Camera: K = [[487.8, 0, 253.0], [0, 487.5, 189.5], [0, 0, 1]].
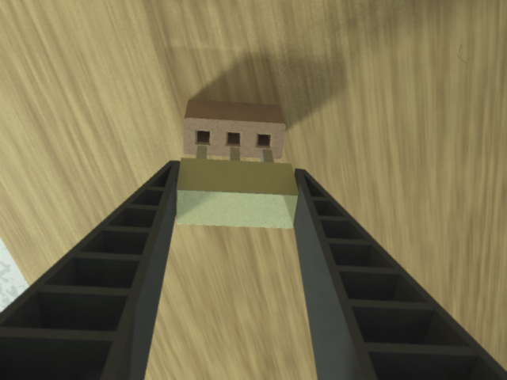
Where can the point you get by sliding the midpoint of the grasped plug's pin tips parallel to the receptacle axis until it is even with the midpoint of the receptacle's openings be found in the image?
(234,139)
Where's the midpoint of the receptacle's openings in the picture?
(233,139)
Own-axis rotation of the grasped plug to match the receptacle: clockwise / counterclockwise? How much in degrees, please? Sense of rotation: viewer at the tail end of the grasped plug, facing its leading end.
0°
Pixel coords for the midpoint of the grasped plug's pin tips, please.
(234,151)
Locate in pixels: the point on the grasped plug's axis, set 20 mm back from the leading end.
(235,179)
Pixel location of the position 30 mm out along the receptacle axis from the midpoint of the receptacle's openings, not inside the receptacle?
(234,175)
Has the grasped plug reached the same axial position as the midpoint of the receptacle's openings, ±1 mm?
No
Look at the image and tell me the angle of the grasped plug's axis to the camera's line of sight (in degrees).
28
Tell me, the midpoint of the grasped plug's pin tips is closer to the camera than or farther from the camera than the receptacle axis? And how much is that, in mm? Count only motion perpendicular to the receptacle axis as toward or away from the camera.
0.1 mm farther
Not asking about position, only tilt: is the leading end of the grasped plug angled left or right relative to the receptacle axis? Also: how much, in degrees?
1° left
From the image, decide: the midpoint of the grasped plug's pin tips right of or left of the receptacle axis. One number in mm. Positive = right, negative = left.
0.1
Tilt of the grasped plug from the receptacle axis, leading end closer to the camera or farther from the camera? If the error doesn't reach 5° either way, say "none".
none
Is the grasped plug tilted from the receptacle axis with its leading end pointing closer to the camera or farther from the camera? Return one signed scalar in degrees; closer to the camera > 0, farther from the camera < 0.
2
